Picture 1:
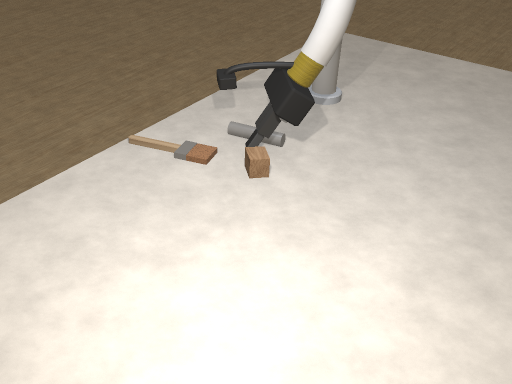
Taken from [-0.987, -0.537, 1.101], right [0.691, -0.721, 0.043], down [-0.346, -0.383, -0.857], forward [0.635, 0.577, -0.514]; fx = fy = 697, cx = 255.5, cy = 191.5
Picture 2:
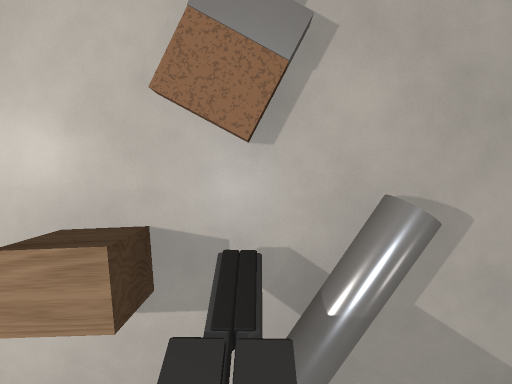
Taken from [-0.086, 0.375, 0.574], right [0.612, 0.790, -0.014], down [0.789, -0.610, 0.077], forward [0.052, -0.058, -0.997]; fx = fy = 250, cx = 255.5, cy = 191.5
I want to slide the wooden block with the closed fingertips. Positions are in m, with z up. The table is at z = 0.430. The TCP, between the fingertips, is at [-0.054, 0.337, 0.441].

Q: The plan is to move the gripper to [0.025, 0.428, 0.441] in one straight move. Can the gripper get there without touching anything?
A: No

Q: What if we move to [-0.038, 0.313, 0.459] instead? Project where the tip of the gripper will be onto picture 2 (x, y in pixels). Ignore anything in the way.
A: [220, 330]

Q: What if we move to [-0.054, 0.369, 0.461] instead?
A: [292, 235]
